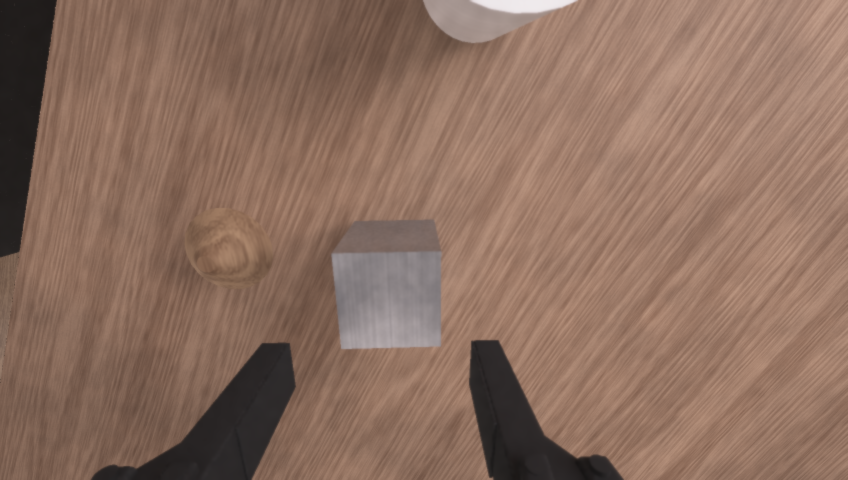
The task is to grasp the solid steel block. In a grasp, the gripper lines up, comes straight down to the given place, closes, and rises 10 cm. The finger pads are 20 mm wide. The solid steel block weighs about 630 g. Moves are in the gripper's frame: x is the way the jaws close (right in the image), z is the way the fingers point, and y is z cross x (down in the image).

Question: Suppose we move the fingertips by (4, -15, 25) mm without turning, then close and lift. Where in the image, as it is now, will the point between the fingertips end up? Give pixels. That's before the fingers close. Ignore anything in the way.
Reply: (394, 299)

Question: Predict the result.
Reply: It's held firmly, and lifts cleanly.

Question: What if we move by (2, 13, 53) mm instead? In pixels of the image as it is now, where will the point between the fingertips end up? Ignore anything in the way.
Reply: (396, 319)

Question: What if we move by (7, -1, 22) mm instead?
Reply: (401, 331)

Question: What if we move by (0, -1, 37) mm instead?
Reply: (389, 312)

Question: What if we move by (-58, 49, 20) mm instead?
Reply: (272, 422)

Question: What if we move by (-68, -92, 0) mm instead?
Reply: (144, 110)

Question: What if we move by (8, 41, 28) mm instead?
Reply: (406, 394)

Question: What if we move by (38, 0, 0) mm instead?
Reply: (479, 362)
